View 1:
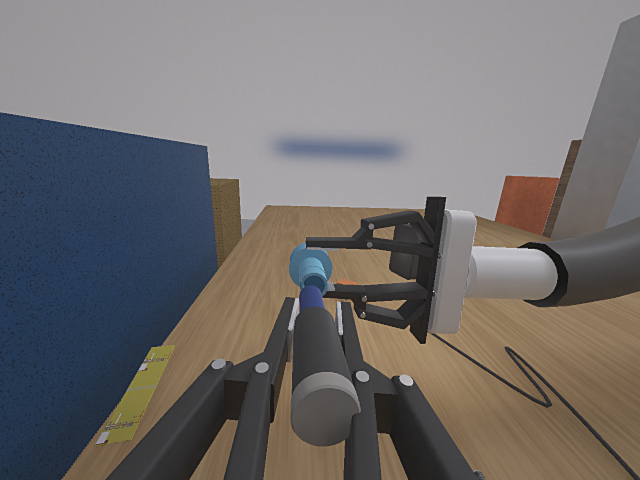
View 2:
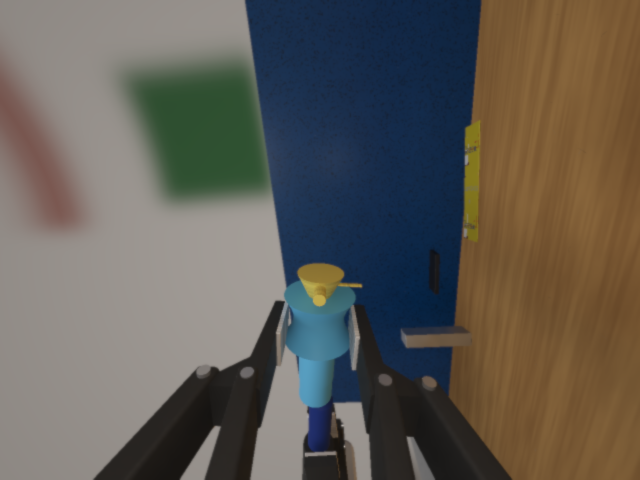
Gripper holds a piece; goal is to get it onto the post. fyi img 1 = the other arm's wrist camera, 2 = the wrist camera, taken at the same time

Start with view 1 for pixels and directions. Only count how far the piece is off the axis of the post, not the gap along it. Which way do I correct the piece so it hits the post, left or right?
left

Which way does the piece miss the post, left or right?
right

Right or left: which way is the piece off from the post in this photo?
It's off to the right.

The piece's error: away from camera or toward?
Toward the camera.

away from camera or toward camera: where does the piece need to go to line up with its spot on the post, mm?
away from camera, 3.3 mm

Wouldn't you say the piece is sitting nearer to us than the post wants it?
Yes
